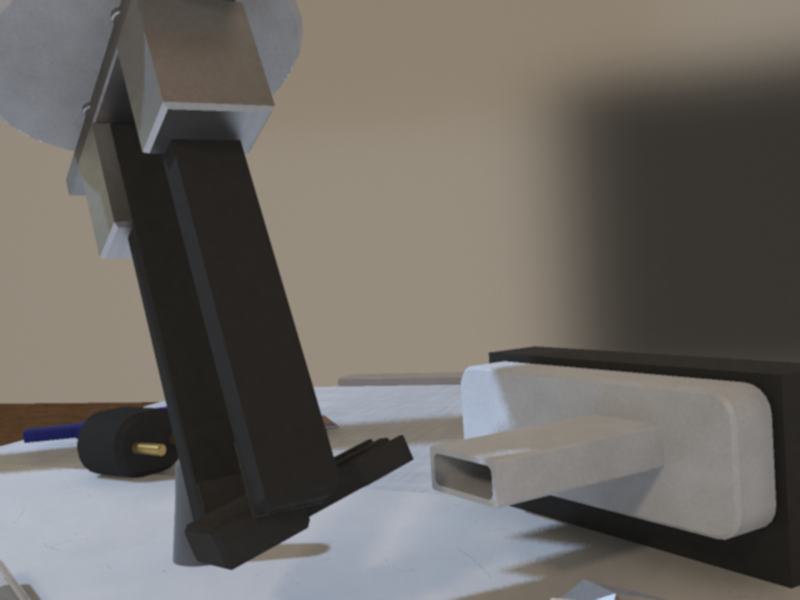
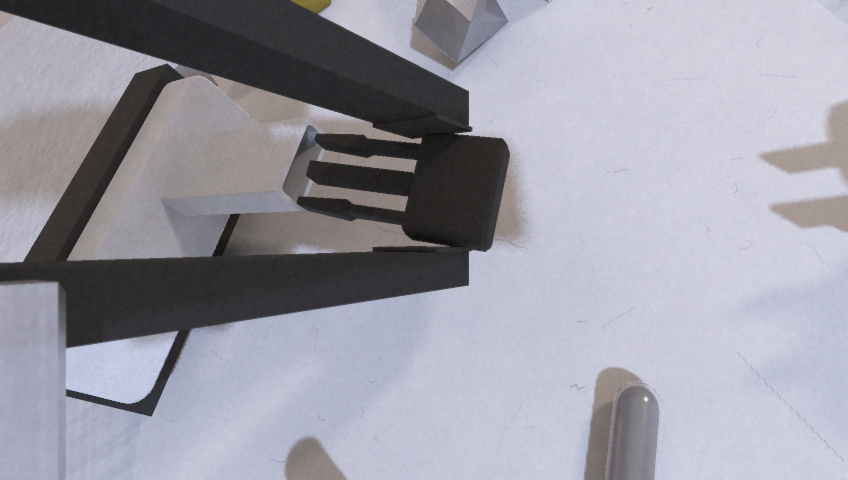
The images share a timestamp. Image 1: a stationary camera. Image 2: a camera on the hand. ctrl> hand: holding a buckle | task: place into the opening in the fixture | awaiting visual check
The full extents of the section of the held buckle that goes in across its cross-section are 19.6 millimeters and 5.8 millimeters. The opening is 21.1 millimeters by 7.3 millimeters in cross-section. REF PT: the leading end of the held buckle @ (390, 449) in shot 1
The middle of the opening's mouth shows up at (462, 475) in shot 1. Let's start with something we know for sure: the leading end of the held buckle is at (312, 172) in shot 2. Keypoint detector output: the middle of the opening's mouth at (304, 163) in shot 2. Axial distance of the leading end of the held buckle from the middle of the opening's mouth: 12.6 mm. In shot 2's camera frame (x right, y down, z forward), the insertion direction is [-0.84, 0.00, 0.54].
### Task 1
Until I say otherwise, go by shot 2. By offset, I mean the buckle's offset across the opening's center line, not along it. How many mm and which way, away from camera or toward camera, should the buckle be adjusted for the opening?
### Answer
10.5 mm away from the camera.

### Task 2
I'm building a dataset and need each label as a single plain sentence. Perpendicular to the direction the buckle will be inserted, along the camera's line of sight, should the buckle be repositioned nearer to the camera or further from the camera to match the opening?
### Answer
It should be repositioned further from the camera.

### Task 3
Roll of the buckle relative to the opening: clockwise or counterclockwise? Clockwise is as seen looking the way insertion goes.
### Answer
Counterclockwise

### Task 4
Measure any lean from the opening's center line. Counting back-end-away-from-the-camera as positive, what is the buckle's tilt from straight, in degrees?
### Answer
12 degrees

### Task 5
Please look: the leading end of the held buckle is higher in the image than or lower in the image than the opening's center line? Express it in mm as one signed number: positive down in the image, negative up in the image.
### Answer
2.4

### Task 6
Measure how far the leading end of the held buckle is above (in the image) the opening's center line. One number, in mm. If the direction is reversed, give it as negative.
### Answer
-2.4

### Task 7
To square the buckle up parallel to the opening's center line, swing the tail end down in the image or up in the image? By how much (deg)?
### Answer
11° up

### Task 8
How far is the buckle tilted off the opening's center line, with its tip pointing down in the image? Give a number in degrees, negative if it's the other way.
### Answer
-11

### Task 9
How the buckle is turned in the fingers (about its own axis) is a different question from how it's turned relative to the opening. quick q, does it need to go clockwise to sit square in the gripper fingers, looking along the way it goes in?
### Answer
no

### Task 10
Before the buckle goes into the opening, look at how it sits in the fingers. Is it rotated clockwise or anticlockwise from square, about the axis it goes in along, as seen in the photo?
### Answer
It's rotated clockwise from square.

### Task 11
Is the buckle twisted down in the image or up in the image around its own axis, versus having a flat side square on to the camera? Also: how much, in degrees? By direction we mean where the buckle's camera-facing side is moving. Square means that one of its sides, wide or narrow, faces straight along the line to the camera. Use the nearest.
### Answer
18° up

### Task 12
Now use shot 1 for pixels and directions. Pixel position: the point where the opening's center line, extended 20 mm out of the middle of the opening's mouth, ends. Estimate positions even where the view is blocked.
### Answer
(383, 492)

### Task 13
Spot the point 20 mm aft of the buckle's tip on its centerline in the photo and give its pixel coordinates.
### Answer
(312, 490)

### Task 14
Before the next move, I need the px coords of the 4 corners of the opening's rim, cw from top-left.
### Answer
(433, 452), (491, 466), (493, 501), (435, 484)

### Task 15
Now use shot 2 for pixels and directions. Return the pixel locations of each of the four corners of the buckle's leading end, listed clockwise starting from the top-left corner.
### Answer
(316, 132), (327, 143), (308, 211), (296, 203)

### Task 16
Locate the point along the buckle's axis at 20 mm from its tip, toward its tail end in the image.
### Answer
(389, 182)

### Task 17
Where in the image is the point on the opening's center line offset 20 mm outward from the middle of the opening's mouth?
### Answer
(363, 156)

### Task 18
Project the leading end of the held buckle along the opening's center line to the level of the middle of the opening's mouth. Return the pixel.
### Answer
(275, 175)

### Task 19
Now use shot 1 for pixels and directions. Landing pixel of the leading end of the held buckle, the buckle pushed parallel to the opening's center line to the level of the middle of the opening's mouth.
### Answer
(438, 439)
